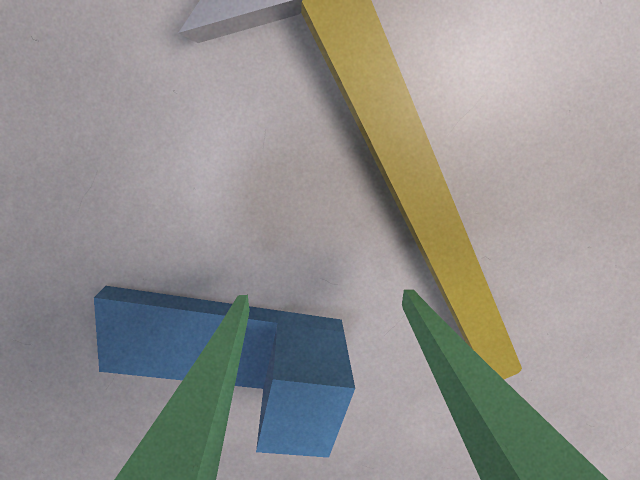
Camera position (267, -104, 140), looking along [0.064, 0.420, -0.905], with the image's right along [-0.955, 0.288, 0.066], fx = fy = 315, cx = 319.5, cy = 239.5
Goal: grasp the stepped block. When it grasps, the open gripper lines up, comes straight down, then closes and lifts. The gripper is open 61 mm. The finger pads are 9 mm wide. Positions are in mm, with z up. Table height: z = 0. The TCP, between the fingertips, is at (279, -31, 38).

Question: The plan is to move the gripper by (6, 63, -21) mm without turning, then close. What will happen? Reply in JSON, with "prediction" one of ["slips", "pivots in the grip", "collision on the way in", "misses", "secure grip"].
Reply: {"prediction": "collision on the way in"}
